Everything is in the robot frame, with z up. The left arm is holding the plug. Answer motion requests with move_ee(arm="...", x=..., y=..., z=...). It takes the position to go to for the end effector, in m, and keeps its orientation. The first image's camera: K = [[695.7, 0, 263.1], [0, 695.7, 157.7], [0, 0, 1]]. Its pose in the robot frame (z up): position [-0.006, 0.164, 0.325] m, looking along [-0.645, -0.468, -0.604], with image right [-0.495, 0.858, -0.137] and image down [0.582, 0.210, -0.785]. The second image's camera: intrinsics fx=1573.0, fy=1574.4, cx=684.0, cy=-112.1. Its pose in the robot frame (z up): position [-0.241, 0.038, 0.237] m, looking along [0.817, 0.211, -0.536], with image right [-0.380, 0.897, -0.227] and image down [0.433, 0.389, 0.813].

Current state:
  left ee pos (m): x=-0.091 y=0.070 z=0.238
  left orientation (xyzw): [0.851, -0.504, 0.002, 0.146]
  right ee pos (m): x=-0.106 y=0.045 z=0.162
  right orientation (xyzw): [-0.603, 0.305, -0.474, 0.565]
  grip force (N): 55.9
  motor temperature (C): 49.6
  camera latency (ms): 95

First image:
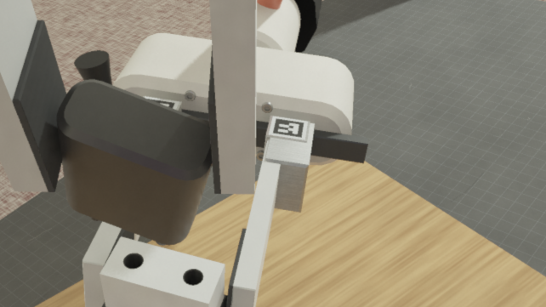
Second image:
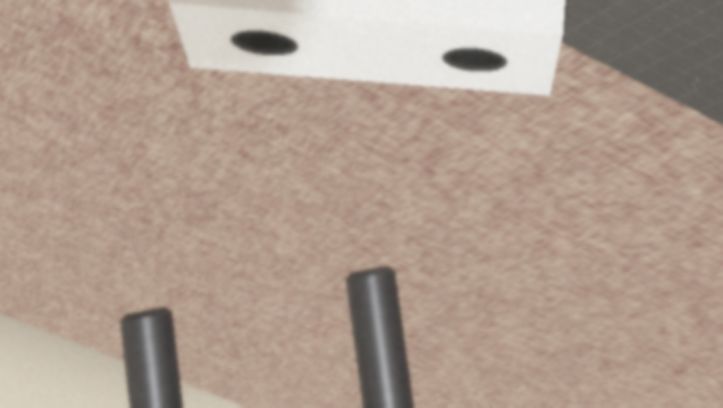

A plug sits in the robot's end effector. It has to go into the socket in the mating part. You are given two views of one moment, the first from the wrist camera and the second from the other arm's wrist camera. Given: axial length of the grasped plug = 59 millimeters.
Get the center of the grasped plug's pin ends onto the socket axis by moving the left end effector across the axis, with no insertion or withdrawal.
move_ee(arm="left", x=-0.097, y=0.076, z=0.237)
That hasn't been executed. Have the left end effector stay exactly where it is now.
move_ee(arm="left", x=-0.091, y=0.070, z=0.238)
